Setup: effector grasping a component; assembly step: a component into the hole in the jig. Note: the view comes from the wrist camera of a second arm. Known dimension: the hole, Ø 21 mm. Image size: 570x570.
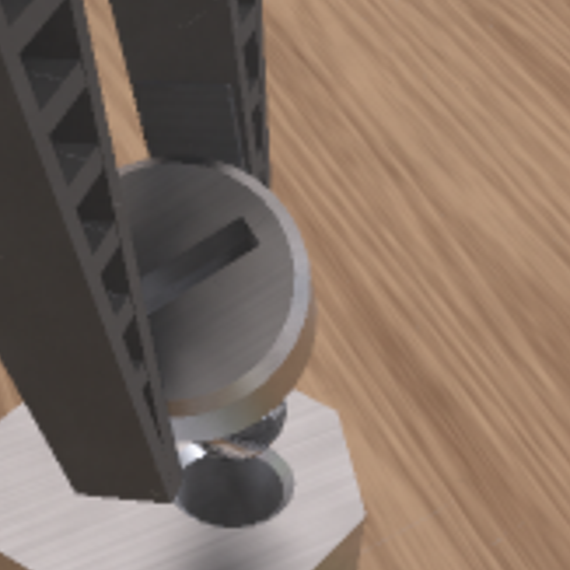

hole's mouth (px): [230, 481]
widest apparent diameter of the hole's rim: 108 px
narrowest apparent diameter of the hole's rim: 76 px
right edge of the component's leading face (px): [283, 412]
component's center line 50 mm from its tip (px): [197, 334]
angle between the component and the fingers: 37°
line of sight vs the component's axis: 15°
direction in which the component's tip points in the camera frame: [0.02, 0.17, 0.98]
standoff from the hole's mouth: 18 mm
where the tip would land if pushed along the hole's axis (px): [230, 480]

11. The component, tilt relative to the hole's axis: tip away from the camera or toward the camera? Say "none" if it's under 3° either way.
away

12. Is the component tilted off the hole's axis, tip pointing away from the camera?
yes

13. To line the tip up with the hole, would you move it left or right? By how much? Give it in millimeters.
0 mm

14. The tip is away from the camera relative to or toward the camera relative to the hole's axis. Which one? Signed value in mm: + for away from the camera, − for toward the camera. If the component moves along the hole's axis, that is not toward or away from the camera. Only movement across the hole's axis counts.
0

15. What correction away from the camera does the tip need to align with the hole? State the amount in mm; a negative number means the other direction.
0
